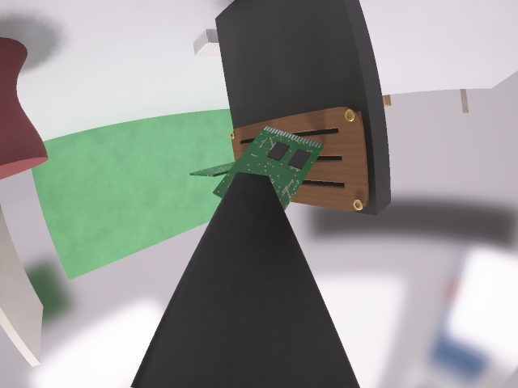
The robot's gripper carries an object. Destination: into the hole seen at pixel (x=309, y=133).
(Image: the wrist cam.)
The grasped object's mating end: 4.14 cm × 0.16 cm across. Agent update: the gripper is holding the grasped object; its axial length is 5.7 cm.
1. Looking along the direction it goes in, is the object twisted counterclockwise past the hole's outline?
No.
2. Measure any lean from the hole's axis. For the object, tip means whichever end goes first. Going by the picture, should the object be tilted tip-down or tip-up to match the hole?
tip-down
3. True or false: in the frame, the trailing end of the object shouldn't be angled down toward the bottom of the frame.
True
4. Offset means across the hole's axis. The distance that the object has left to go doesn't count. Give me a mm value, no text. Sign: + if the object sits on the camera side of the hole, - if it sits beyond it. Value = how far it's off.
-7.4
